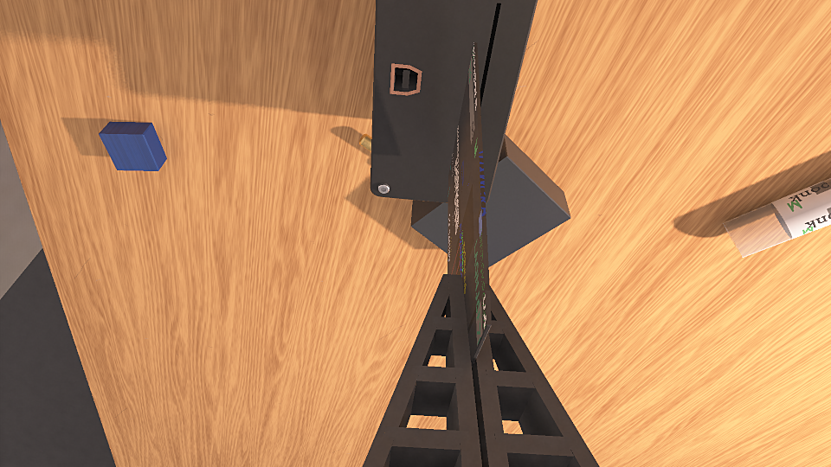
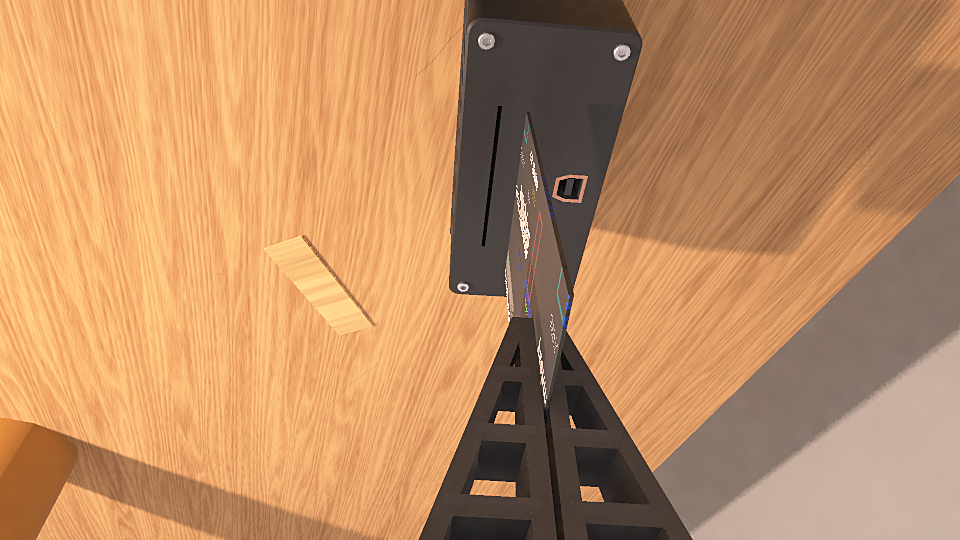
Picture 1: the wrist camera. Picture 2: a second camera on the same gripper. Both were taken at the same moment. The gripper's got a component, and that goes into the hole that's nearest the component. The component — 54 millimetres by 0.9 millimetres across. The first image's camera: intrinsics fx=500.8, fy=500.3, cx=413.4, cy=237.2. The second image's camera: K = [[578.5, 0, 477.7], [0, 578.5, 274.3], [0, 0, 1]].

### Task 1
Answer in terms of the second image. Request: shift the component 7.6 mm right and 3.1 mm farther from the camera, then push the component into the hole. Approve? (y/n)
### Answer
No. That move goes the wrong way. Tilt the component's back end 10 degrees farther from the camera, pivoting on its leading end. Move the component 7.6 mm left and 3.1 mm farther from the camera. Then guide it straight in.
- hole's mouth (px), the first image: [482, 88]
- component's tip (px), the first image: [460, 118]
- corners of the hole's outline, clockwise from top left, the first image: [496, 6], [500, 6], [471, 153], [468, 153]
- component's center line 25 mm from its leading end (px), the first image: [461, 175]
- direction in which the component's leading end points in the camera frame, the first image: [0.05, -0.81, 0.59]
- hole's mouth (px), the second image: [490, 183]
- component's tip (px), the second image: [516, 199]
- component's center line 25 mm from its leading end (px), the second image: [521, 241]
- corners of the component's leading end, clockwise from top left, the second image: [525, 116], [528, 116], [508, 269], [505, 269]
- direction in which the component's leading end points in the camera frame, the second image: [-0.01, -0.56, 0.83]
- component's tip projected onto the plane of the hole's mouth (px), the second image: [514, 173]
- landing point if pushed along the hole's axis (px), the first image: [459, 97]
